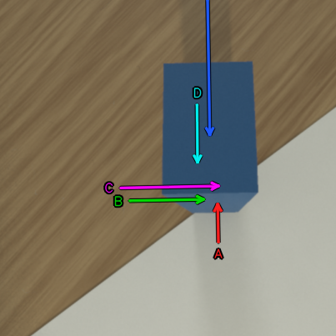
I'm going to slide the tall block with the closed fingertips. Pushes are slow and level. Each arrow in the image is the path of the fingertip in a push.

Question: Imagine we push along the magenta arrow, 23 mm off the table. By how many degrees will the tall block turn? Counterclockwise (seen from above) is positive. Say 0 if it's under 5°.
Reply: 39
